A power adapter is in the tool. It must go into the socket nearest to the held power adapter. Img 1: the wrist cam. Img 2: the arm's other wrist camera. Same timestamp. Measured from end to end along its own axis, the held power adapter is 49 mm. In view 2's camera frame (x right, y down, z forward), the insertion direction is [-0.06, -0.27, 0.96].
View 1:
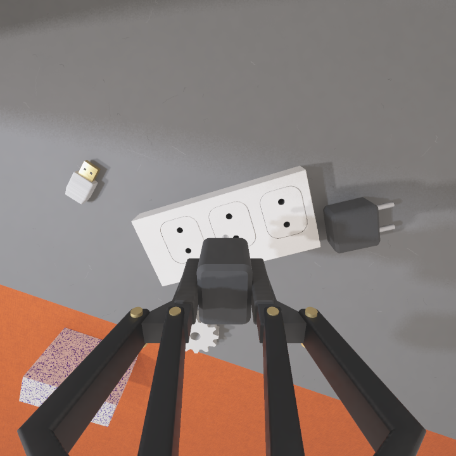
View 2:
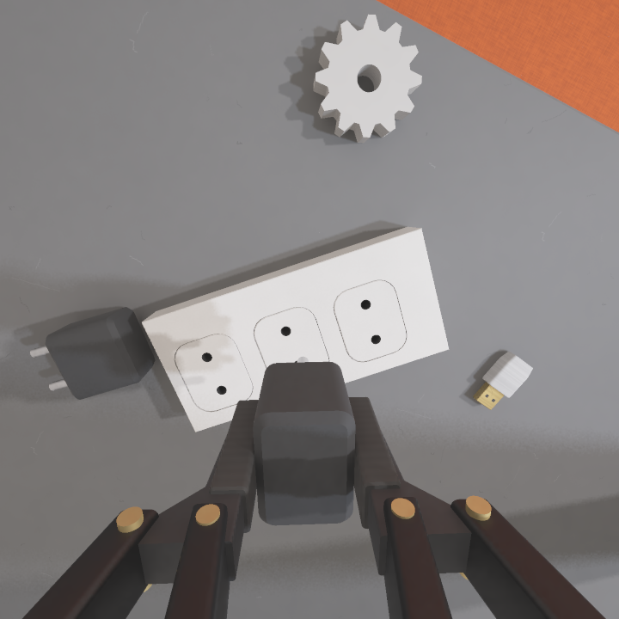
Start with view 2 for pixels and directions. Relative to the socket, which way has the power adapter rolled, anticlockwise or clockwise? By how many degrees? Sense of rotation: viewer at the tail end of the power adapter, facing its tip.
Clockwise, 17°
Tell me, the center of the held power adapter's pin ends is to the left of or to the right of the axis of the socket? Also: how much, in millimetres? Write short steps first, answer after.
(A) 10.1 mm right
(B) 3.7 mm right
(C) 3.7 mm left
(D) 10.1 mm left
Tip at (303, 383), socket at (292, 348)
Gap along the axis ≈ 38.6 mm
Pushed straight in, it lands at (299, 347)
Its miss has a component of 7.5 px to the right
Scale that way ≈ 2.02 px/mm
Offset = 7.5 / 2.02 = 3.7 mm
So: B
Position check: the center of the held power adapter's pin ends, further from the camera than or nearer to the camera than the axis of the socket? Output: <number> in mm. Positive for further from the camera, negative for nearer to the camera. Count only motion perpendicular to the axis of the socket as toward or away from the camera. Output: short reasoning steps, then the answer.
View 2: tip at (303, 383), socket at (292, 348)
View 1: tip at (225, 250), socket at (232, 227)
Let g be the gap along the axis, d the offset away from view 2's camera, and s the offset to the right in view 2
s ≈ 3.7 mm
In view 2 it looks 13.9 mm out along the axis: 0.37 g + 0.93 d - 0.03 s = 13.9
In view 1 it looks 15.3 mm out along the axis: 0.38 g - 0.92 d + 0.08 s = 15.3
Solving: g = 38.7 mm, d = -0.3 mm
So: -0.3
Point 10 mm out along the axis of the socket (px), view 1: (232, 232)
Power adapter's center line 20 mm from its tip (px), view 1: (225, 266)
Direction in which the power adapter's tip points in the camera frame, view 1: [0.00, -0.37, 0.93]
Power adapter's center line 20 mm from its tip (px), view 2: (304, 412)
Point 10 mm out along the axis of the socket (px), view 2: (292, 356)
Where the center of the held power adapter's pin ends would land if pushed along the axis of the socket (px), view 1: (227, 228)
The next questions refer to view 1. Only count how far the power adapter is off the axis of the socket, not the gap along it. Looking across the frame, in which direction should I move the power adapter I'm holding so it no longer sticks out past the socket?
To the right.
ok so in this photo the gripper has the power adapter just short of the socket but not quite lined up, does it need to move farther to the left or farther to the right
farther to the right
